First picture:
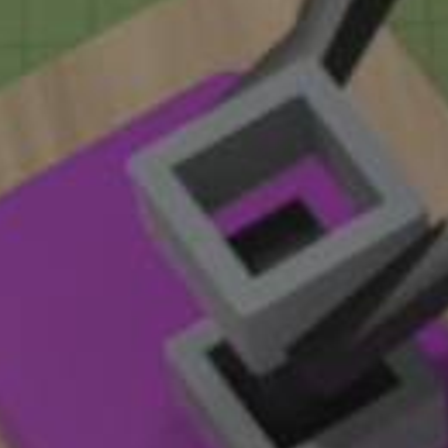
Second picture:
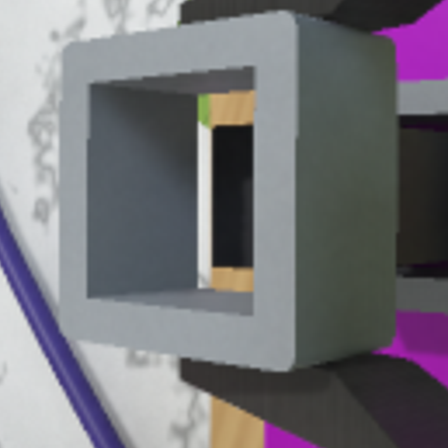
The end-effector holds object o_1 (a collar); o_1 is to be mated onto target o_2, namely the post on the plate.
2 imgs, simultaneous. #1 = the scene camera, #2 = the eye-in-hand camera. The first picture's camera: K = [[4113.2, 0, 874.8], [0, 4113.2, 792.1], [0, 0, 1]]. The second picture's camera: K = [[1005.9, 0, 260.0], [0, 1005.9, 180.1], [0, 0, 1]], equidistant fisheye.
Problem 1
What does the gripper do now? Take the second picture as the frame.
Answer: Shift the collar 0.0022 m further from the camera. Then slide it straight on.
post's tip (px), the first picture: (281, 262)
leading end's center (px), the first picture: (290, 246)
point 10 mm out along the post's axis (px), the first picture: (274, 227)
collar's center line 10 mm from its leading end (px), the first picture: (283, 210)
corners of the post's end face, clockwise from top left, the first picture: (203, 249), (298, 194), (359, 274), (263, 330)
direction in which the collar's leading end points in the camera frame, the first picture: [-0.02, 0.39, 0.92]
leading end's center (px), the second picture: (273, 191)
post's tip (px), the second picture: (267, 196)
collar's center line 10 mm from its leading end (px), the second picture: (213, 191)
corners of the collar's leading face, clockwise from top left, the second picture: (170, 59), (398, 34), (396, 349), (169, 323)
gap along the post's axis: 0.0017 m
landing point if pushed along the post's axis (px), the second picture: (283, 191)
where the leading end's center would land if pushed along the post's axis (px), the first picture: (291, 252)
